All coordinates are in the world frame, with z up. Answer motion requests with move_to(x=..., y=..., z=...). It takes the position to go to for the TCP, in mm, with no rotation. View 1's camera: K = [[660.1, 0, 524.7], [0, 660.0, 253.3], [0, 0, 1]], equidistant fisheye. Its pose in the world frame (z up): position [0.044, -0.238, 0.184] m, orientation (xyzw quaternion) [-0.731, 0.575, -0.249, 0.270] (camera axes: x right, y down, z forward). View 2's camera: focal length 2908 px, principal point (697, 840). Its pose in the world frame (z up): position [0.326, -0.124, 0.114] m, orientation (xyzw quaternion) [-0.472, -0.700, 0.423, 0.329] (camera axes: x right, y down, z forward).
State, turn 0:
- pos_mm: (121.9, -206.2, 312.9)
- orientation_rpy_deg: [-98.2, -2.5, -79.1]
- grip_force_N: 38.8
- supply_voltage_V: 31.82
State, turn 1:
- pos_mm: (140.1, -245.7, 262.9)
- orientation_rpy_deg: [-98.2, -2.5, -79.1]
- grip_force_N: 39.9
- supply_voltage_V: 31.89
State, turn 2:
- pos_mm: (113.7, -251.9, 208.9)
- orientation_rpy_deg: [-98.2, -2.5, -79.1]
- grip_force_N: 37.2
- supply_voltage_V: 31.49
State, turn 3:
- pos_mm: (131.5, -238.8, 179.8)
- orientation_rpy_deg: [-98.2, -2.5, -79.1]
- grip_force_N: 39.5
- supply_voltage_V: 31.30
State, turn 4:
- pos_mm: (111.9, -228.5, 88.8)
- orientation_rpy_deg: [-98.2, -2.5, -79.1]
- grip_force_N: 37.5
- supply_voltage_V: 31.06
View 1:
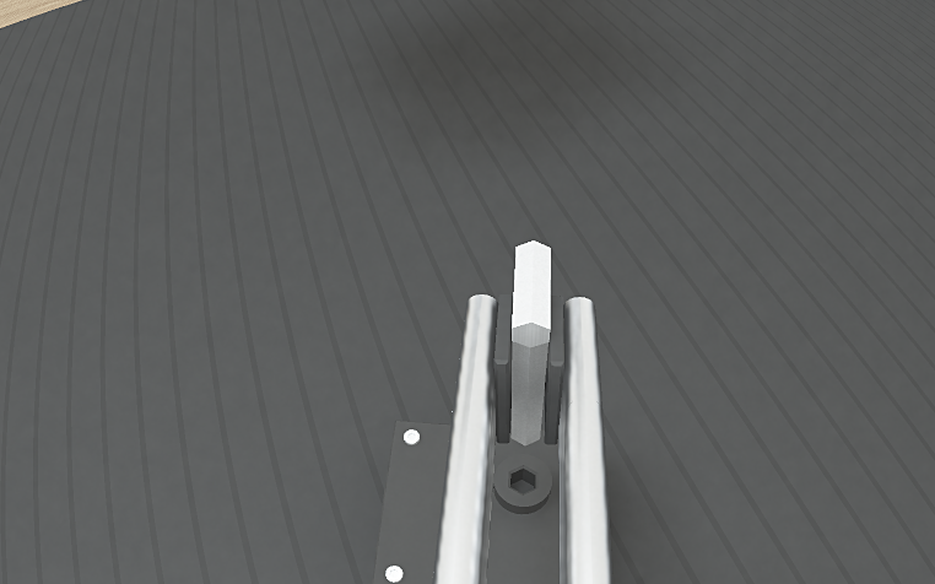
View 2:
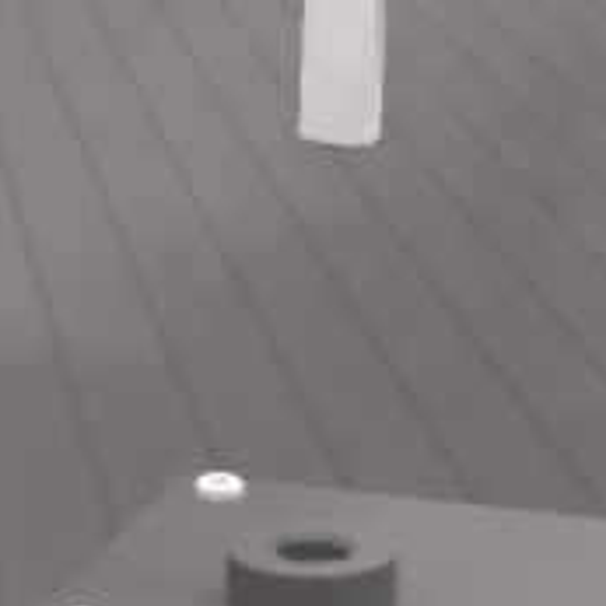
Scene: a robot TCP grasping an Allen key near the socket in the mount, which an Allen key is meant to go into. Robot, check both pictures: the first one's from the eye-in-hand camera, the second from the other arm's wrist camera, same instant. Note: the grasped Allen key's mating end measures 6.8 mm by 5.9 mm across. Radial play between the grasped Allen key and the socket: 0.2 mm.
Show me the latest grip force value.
37.5 N
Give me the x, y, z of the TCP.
(111.9, -228.5, 88.8)
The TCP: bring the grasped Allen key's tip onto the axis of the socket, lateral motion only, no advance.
move_to(x=116.0, y=-228.8, z=88.8)
